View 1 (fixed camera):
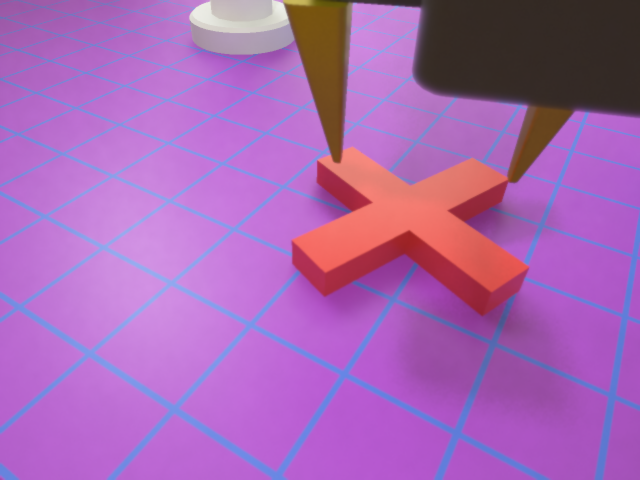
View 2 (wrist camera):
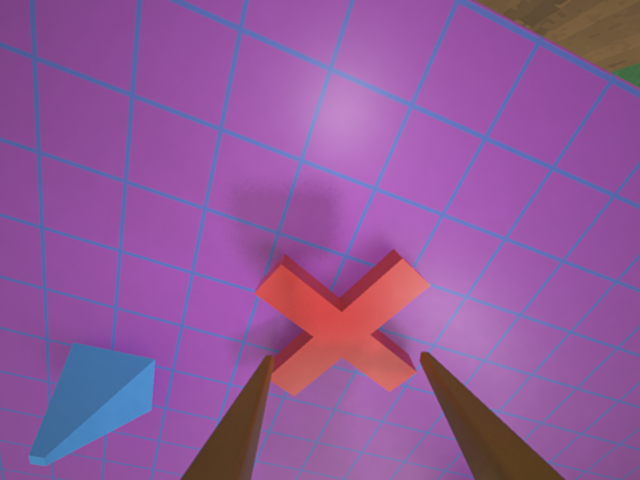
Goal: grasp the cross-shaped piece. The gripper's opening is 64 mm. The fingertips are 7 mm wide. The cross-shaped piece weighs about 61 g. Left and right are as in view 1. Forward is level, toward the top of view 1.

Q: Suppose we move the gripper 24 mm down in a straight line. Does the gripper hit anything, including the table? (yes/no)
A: no
